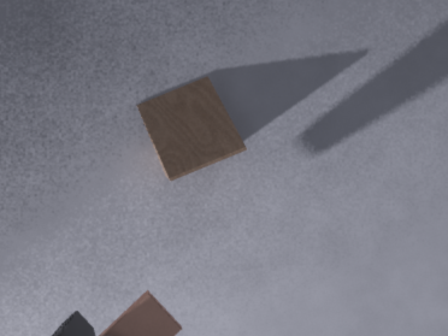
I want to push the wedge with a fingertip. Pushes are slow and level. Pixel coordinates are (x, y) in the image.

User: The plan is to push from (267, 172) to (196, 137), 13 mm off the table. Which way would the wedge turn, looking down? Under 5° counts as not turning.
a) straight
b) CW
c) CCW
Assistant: c
